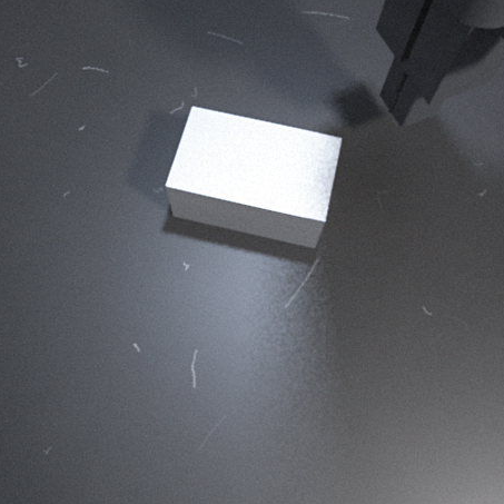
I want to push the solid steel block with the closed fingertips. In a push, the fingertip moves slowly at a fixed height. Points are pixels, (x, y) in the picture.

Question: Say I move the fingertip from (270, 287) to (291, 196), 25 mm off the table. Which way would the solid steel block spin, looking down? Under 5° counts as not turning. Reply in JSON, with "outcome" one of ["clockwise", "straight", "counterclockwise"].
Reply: {"outcome": "counterclockwise"}
